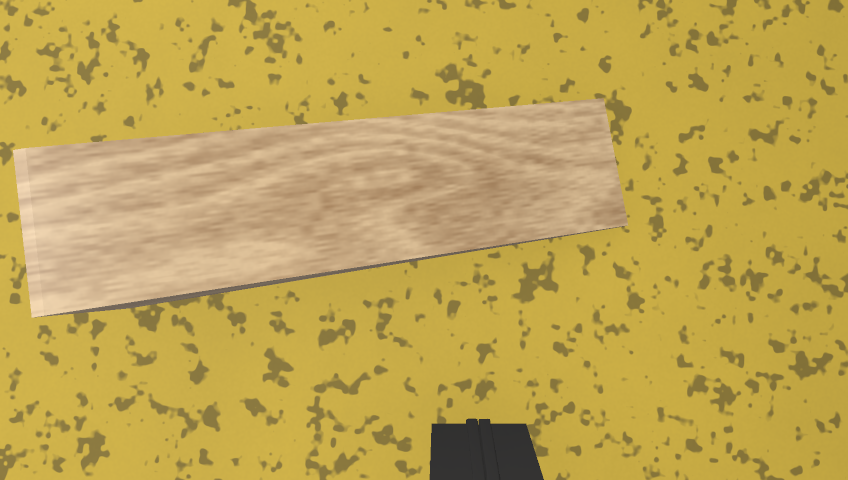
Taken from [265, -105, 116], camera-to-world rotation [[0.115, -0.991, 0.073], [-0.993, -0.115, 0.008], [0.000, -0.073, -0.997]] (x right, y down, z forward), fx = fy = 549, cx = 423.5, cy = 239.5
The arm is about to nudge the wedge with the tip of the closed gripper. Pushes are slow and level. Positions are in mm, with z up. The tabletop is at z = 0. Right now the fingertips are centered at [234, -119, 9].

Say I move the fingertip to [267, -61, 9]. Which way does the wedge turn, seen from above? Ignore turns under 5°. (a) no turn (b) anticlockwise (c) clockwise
c
